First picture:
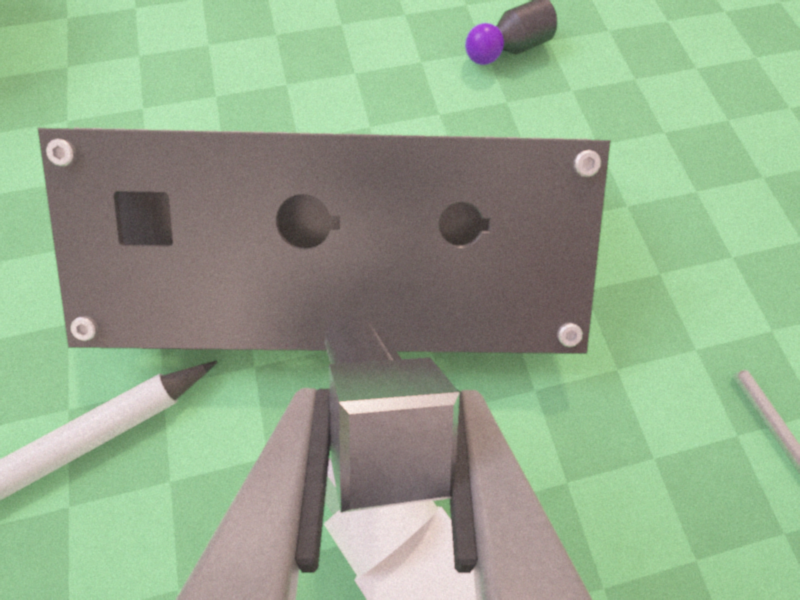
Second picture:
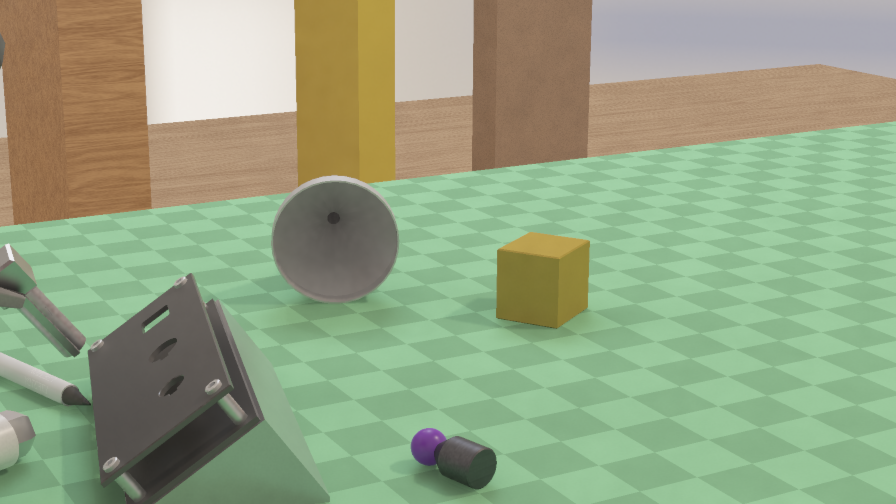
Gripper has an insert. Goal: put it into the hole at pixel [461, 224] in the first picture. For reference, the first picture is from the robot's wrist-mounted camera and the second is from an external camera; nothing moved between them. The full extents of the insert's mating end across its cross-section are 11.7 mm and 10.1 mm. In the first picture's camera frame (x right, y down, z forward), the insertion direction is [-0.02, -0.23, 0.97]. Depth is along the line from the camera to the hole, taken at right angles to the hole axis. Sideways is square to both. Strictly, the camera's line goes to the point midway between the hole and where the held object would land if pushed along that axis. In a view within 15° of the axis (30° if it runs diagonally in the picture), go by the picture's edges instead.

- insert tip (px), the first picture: (350, 339)
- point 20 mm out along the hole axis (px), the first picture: (474, 233)
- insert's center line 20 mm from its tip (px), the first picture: (367, 377)
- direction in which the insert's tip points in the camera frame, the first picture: [-0.23, -0.23, 0.95]
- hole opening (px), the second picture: (171, 385)
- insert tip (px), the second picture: (74, 346)
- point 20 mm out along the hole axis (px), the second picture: (135, 343)
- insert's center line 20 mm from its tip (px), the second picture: (38, 309)
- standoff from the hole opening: 25 mm
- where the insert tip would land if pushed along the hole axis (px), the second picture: (119, 397)
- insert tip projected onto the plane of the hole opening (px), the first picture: (358, 307)
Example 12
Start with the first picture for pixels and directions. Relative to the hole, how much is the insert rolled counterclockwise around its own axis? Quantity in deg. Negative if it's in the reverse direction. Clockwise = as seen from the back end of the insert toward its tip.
0
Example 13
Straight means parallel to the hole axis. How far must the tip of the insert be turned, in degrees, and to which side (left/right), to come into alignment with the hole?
12 degrees, right
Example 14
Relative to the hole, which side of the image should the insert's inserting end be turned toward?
Right
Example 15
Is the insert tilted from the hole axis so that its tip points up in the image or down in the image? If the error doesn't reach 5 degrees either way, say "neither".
neither
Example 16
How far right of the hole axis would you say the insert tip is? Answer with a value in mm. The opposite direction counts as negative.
-25
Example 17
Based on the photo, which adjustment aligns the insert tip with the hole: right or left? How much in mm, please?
25 mm right
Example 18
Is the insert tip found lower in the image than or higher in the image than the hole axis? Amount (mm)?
20 mm lower
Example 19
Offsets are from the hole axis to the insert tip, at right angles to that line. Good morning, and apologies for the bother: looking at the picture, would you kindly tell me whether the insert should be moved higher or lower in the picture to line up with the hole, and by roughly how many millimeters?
Higher, by 20 mm
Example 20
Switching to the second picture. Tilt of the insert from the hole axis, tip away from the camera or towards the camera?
away
